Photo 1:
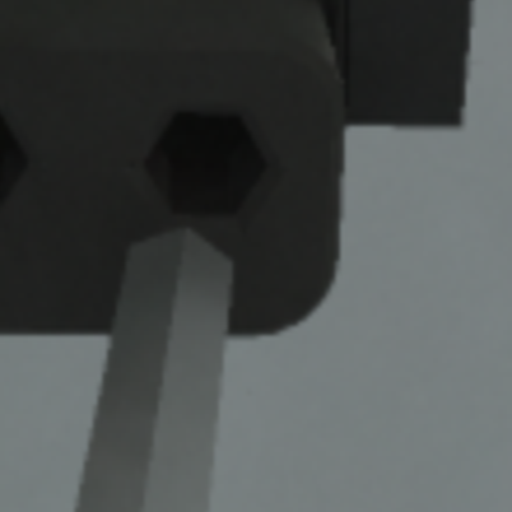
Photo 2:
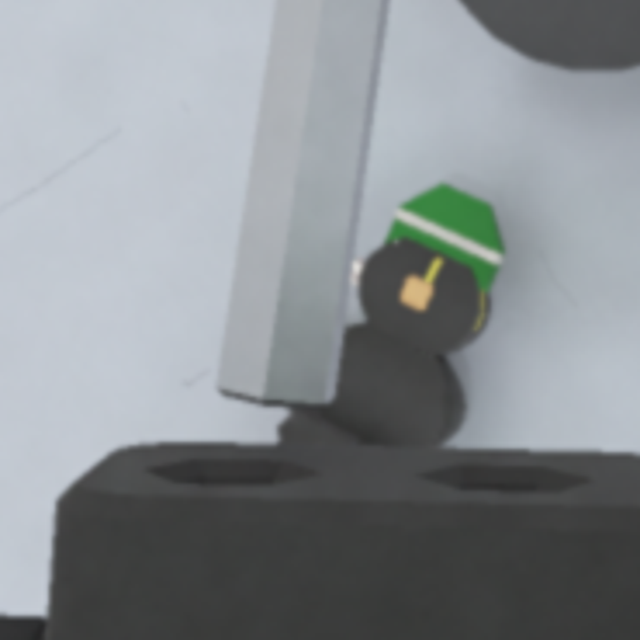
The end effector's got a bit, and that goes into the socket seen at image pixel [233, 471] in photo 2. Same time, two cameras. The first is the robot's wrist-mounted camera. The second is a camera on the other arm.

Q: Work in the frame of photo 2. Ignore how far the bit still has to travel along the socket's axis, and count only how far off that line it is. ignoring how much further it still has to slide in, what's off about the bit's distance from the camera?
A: it's too far

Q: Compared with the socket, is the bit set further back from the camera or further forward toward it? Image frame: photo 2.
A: Further back

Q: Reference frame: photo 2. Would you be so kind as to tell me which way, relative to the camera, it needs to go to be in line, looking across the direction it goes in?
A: Toward the camera

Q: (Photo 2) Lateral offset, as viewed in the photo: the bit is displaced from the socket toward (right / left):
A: Right

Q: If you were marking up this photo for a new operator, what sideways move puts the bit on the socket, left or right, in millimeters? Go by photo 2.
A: Left, 2 mm

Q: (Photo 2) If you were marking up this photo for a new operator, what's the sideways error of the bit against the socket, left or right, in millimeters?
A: Right, 2 mm

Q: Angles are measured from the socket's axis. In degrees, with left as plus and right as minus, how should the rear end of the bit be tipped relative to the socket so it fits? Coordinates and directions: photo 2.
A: +6°

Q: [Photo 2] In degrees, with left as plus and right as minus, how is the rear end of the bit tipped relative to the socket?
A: -6°
